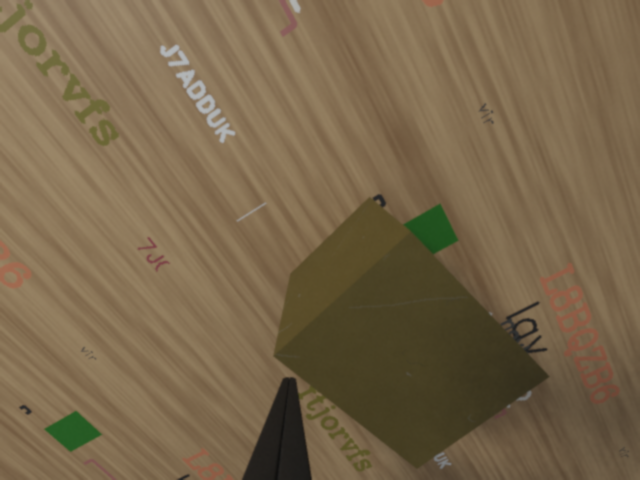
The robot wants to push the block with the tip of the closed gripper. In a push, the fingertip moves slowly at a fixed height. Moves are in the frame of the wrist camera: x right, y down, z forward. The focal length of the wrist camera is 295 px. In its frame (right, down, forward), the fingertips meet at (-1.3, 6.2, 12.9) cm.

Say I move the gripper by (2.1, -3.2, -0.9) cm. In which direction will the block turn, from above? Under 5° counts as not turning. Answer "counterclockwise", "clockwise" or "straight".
clockwise

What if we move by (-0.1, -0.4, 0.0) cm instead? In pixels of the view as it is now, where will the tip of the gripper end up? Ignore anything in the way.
(288, 370)

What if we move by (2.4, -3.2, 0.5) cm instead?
(343, 306)
